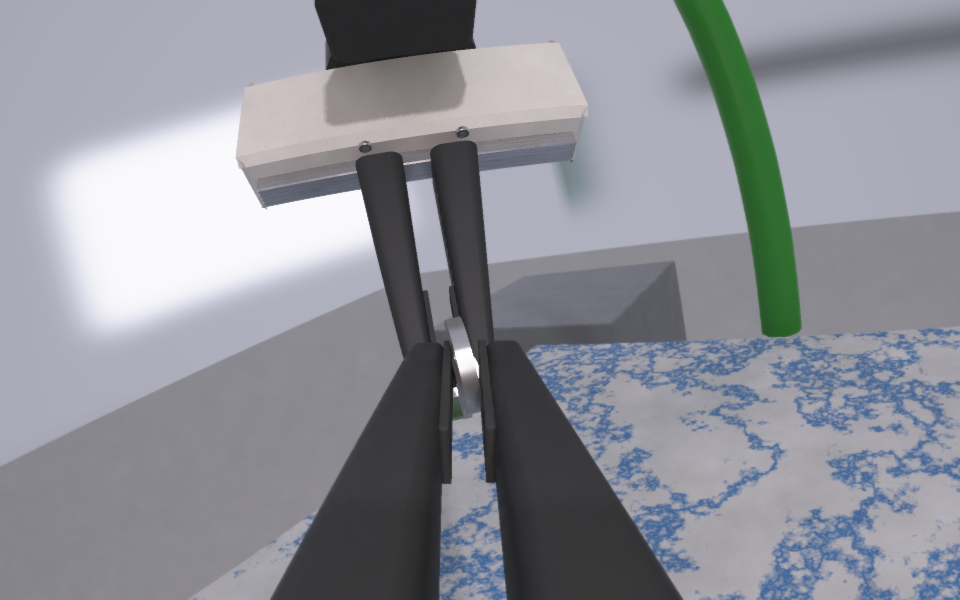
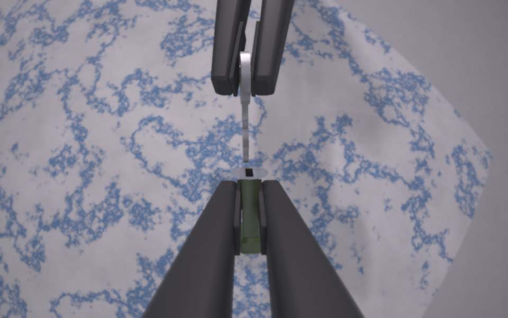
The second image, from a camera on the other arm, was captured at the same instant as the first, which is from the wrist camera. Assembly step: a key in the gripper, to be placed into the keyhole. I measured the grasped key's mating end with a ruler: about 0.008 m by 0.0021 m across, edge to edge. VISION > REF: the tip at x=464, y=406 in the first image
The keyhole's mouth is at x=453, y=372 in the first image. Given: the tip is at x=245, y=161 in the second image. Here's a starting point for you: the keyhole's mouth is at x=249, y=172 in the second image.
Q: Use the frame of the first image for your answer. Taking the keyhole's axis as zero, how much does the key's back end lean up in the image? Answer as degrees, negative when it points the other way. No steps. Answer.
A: 3

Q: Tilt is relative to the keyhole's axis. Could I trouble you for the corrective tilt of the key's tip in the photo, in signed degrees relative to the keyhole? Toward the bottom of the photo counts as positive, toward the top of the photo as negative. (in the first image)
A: -3°

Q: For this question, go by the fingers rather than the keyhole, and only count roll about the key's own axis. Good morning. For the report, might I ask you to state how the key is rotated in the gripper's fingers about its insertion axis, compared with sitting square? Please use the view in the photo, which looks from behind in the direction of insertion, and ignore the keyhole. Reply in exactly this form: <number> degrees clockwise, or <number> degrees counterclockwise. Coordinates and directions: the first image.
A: 13 degrees counterclockwise

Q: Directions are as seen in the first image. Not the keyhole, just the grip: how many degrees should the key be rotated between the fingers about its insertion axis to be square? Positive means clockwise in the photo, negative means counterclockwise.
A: 13°

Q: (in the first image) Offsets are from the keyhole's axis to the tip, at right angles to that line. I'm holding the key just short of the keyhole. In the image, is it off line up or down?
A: down

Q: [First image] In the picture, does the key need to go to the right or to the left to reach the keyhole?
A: It needs to go to the left.

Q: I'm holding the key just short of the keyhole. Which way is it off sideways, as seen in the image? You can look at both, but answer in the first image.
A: Right.

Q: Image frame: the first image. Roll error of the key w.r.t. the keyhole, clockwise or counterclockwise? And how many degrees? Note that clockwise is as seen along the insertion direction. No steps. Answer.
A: counterclockwise, 2°

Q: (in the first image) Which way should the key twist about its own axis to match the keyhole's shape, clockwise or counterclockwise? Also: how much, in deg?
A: clockwise, 2°
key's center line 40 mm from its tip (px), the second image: x=244, y=59
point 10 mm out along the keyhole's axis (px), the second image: x=248, y=146
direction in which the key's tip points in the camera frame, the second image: [0.01, 0.94, 0.35]
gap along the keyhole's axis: 1.0 mm
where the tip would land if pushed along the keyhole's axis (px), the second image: x=245, y=163
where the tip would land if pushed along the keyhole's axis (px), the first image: x=464, y=407
